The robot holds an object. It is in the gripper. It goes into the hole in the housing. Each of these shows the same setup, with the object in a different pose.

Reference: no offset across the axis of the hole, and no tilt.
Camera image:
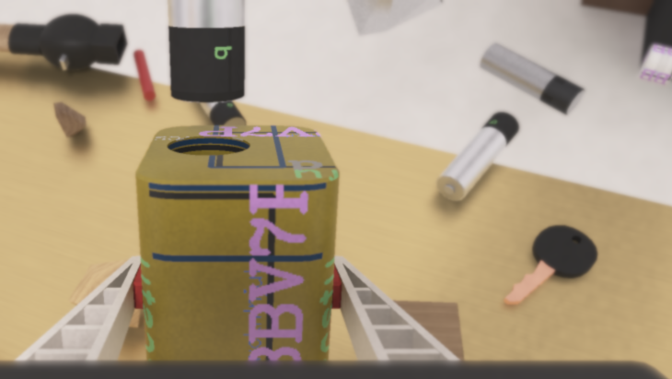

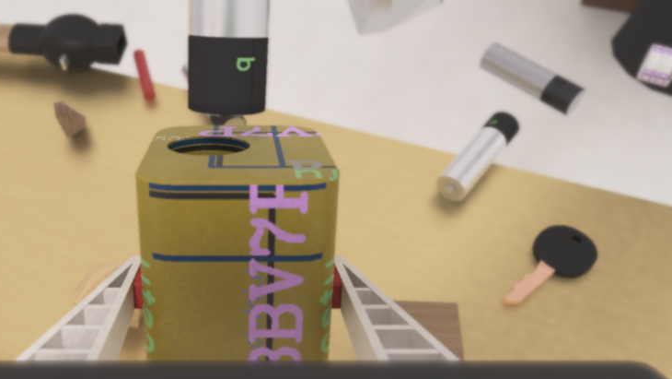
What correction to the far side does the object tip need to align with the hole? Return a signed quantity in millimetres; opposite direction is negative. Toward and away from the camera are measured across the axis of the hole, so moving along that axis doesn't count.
+7.2
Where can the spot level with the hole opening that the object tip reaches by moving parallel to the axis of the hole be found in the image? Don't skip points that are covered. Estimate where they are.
(226, 153)
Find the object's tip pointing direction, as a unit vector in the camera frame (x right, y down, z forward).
[-0.03, 0.94, 0.35]

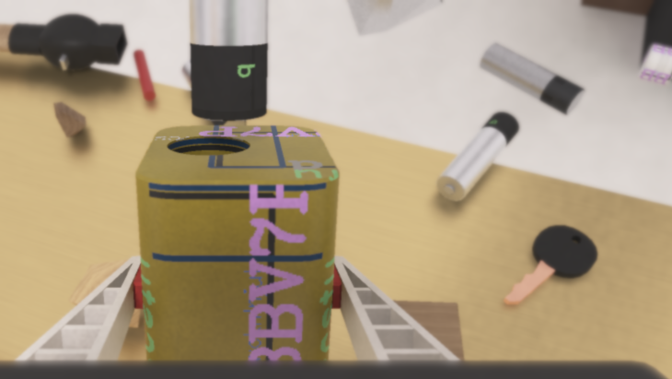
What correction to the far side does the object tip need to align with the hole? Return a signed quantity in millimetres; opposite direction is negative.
+3.4
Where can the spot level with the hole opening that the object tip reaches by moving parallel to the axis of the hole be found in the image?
(229, 149)
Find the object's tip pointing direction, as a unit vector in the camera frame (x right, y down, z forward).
[0.00, 0.93, 0.38]

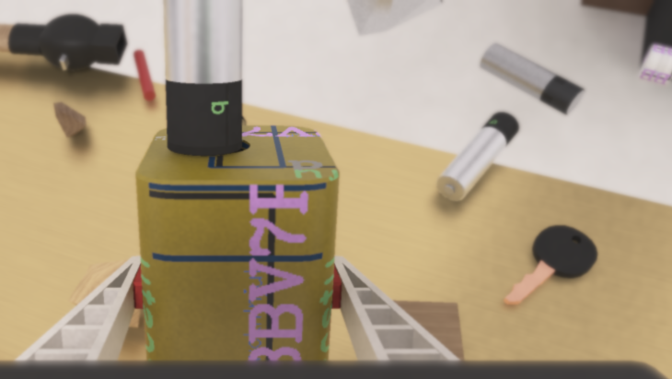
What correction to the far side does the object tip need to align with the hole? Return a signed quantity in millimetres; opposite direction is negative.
+4.5
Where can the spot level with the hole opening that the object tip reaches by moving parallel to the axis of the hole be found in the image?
(204, 150)
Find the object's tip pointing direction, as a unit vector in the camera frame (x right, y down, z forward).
[-0.01, 0.93, 0.37]

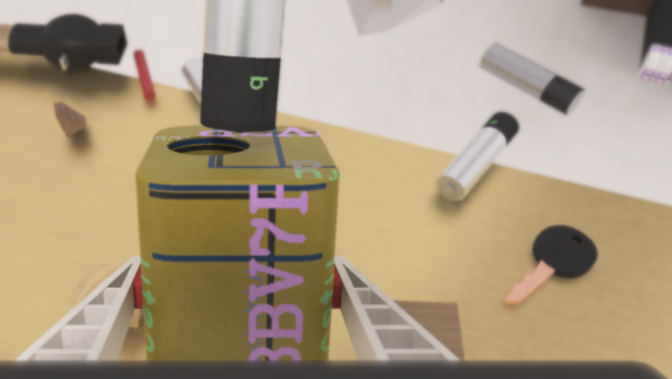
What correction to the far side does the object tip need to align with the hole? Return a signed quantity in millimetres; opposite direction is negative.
+5.0
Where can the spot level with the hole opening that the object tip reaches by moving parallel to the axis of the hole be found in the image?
(237, 151)
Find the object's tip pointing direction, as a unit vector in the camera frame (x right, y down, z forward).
[-0.06, 0.94, 0.34]

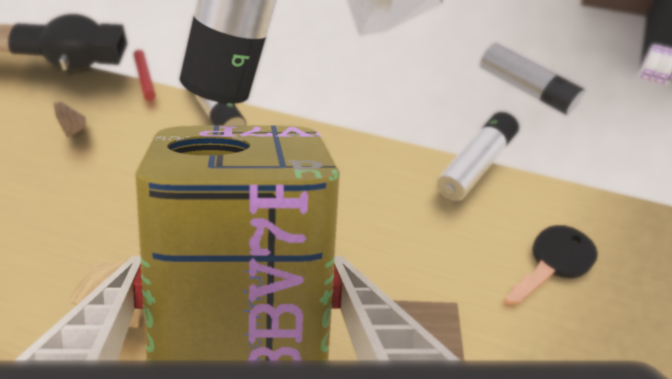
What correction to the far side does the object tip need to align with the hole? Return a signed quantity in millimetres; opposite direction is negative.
-4.2
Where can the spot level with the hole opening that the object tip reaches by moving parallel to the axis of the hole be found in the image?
(214, 140)
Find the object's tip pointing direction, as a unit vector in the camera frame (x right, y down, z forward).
[-0.26, 0.80, 0.54]

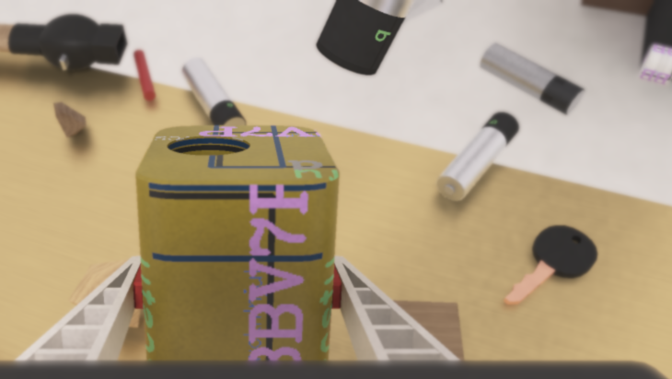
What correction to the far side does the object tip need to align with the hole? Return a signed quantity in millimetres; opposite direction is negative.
-18.2
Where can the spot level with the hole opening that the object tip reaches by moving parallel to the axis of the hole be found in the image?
(341, 127)
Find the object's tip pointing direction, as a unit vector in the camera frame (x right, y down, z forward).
[-0.36, 0.75, 0.56]

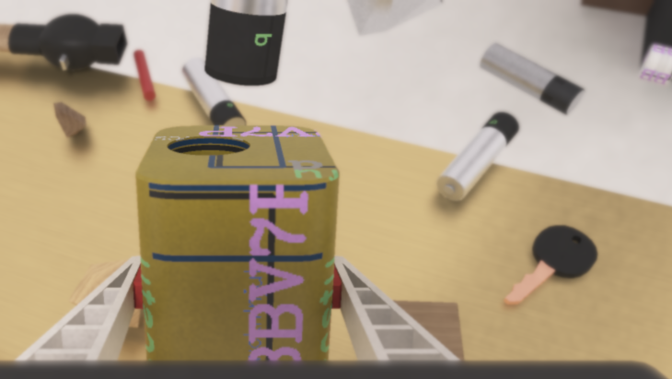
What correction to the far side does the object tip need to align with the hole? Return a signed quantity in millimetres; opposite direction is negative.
-3.3
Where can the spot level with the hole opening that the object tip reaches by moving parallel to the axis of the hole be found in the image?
(240, 141)
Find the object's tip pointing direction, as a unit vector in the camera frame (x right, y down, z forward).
[-0.11, 0.84, 0.52]
